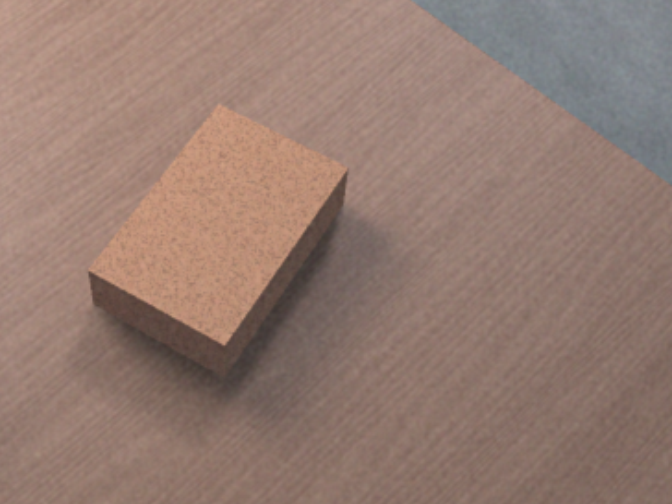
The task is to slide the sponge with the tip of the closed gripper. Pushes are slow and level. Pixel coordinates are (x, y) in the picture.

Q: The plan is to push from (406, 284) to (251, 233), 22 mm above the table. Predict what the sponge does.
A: It slides along with almost no turn.
